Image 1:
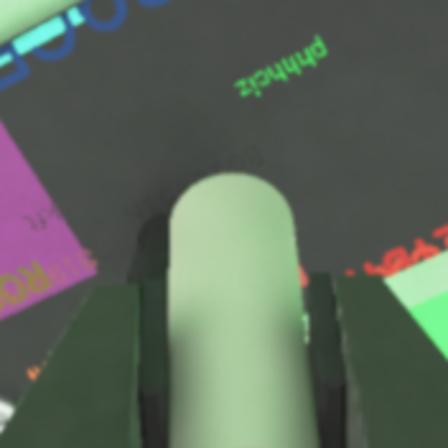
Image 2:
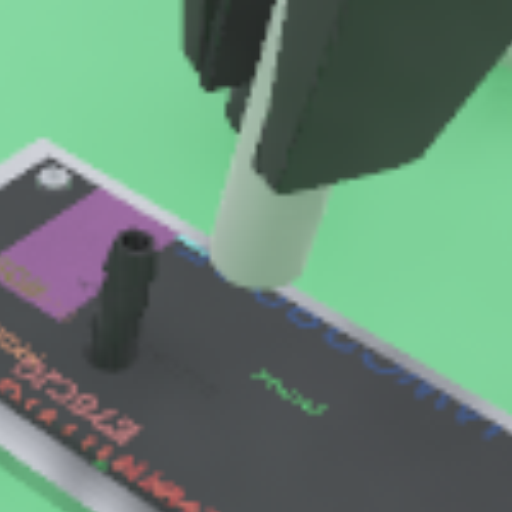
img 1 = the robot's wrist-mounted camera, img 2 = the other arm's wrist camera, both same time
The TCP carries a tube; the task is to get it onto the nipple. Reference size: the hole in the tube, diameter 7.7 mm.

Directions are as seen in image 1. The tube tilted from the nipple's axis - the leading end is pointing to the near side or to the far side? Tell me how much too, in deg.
Near side, 3°
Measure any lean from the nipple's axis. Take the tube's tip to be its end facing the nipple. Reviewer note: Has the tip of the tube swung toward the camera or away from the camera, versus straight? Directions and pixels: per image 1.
The tip has swung 3° toward the camera.
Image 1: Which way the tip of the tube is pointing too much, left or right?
It points too much to the left.
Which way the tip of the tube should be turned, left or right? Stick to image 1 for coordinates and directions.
It should be turned to the right.
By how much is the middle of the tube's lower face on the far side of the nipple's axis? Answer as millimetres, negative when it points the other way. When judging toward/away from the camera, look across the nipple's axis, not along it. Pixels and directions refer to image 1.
-14
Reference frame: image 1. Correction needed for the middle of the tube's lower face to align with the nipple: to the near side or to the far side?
Far side
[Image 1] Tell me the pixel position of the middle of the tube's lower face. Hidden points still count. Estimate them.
x=231, y=227
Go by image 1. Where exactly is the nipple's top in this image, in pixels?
x=149, y=321
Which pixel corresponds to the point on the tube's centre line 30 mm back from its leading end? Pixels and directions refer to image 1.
x=240, y=391
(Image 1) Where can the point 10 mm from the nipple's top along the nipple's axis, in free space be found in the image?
x=139, y=367
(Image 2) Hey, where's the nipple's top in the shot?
x=136, y=242
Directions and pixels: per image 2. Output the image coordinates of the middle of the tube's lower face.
x=256, y=255
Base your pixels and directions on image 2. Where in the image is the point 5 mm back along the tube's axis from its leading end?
x=265, y=227
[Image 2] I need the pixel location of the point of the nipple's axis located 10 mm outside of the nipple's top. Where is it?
x=150, y=179
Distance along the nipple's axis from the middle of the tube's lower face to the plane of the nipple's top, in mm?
3 mm
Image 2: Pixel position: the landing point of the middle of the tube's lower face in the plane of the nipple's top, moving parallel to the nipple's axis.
x=252, y=270
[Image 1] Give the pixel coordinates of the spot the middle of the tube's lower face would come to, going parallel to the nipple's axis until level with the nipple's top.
x=233, y=216
